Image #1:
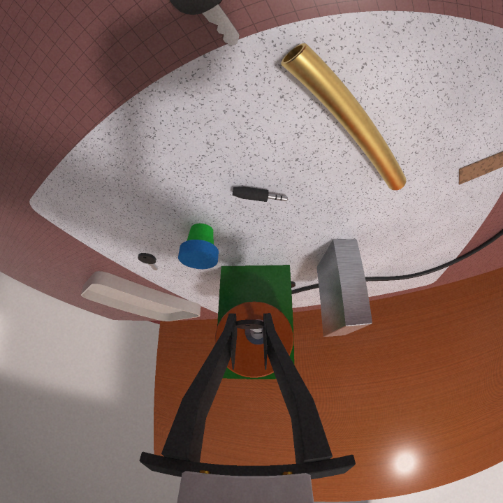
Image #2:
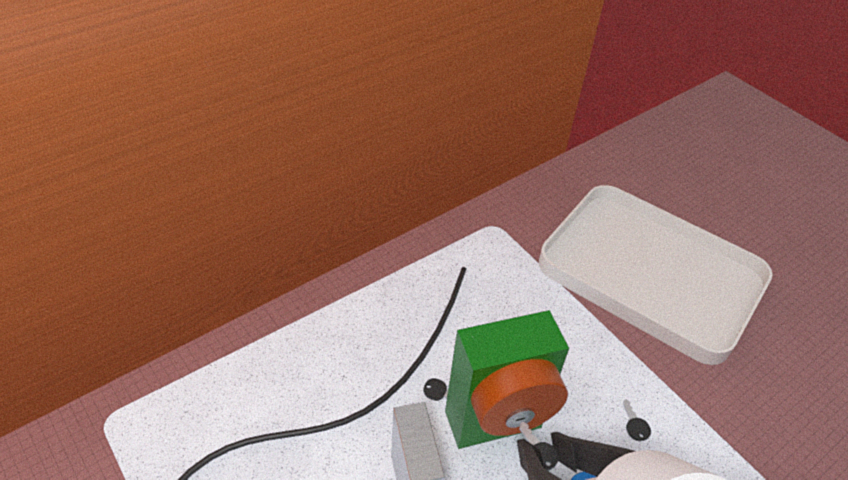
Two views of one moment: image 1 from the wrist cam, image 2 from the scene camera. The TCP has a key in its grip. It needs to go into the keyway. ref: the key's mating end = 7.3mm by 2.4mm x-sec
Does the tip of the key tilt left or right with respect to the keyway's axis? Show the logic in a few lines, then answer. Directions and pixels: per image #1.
Tip at [258, 331]
30 mm back along its center line: [249, 324]
If it were straight, that would be at [256, 325]
The difference has a component of 7.1 px left
At about 1.33 px/mm, that's 7.1 / 1.33 = 5.3 mm
Its back end leans asin(5.3 / 30) = 10° that way, so its tip points right
Answer: right
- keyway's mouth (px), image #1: [257, 331]
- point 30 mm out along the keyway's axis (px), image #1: [256, 326]
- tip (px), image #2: [521, 423]
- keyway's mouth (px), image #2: [520, 419]
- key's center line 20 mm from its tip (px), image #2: [536, 445]
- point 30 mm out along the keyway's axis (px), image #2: [535, 454]
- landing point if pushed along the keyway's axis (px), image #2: [520, 419]
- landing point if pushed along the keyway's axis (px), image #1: [258, 331]

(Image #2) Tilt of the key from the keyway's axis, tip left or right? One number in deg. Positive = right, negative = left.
-9

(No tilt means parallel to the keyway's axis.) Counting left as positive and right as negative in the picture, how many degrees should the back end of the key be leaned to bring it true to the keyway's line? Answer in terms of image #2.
9°
